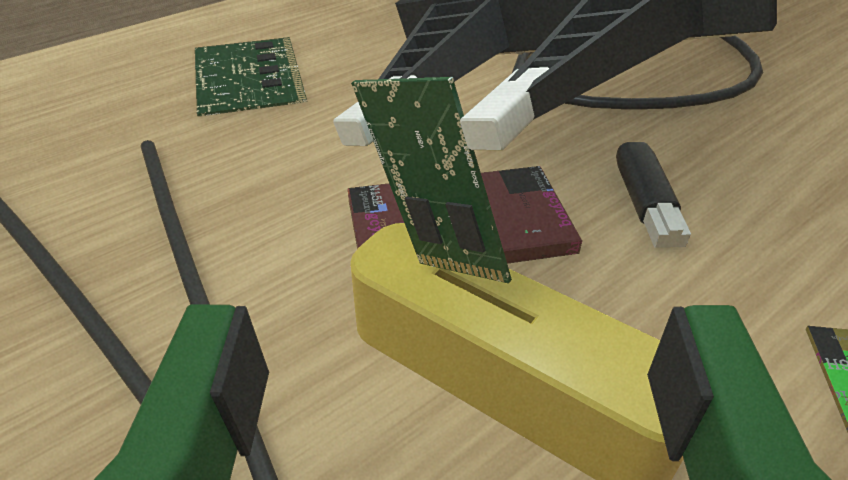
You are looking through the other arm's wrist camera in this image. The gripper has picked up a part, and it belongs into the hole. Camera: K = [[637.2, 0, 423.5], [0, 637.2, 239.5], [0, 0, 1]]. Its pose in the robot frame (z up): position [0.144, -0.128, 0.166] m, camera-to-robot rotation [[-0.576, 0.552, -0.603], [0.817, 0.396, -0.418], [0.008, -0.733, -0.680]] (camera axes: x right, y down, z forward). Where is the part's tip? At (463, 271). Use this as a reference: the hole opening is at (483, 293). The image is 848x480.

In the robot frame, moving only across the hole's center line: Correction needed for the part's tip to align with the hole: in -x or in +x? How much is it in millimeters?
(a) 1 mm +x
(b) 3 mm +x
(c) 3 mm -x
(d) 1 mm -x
c

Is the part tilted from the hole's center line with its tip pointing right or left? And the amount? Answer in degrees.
19° right

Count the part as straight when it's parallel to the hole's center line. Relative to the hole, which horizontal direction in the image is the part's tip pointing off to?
Right

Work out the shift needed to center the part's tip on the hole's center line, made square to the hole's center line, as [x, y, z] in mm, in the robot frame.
[-3.2, 5.0, 0.0]

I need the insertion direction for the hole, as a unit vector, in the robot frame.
[0.00, 0.00, -1.00]

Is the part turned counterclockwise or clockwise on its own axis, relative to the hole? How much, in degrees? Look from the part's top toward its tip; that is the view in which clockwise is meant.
2° clockwise

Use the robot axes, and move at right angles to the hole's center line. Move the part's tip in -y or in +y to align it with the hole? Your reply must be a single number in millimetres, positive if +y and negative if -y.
5

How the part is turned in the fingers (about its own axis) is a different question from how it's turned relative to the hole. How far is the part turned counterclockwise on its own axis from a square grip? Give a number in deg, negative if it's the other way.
-3

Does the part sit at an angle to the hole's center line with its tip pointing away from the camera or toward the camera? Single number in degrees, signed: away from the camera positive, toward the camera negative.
-8

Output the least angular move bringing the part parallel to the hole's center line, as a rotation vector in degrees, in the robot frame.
[-20, -2, 0]

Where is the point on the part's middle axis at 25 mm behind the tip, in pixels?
(437, 193)

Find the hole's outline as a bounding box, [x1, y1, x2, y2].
[434, 267, 535, 321]

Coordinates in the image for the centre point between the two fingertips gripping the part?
(409, 134)

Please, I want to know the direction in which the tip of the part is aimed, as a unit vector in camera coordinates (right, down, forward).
[0.30, 0.81, 0.51]

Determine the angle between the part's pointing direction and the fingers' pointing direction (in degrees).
90

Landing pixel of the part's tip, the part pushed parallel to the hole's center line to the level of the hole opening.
(462, 292)
